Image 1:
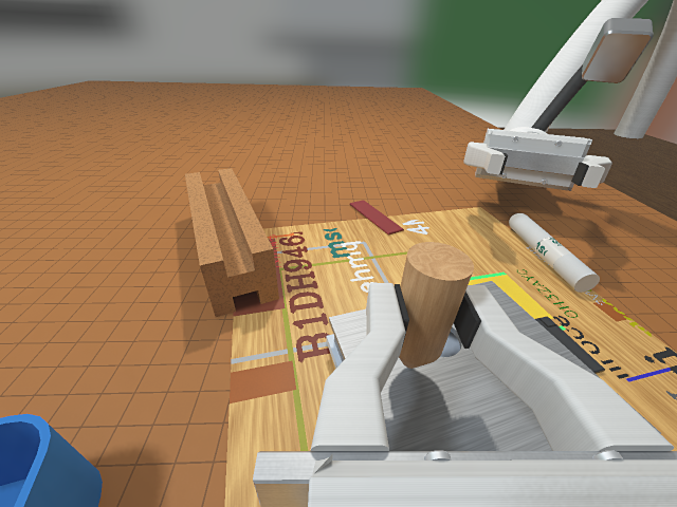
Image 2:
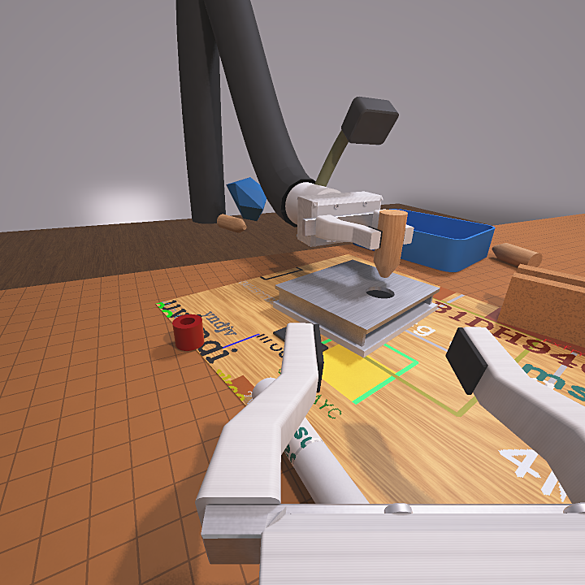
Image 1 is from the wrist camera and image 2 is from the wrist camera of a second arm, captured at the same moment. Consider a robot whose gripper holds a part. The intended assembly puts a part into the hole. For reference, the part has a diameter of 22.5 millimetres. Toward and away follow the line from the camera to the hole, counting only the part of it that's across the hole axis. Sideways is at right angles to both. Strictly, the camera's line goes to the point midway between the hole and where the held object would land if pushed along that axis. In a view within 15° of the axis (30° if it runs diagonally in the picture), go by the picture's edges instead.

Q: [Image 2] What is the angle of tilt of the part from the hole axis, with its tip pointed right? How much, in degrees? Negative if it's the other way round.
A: 1
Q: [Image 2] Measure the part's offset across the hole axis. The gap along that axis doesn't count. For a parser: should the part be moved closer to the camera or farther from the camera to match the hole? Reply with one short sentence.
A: It should be moved closer to the camera.
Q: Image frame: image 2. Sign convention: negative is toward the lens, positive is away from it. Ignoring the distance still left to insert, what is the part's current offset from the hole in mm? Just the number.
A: 26
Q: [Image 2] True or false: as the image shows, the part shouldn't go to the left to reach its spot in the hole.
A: False
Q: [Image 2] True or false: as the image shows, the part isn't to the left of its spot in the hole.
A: True
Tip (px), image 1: (410, 360)
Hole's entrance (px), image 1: (437, 337)
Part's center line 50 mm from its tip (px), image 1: (435, 275)
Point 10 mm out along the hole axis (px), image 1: (441, 324)
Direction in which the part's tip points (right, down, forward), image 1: [-0.05, 0.82, 0.57]
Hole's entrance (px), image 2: (379, 292)
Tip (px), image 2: (384, 276)
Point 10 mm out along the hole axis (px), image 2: (381, 281)
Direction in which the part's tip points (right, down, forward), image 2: [-0.01, 0.90, 0.44]
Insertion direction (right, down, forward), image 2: [-0.03, 0.91, 0.42]
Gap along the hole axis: 5 mm
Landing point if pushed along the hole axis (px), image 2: (383, 281)
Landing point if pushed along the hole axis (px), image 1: (408, 367)
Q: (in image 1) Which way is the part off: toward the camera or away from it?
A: Toward the camera, 24 mm.
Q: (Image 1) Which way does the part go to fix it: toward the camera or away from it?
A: Away from the camera, 24 mm.
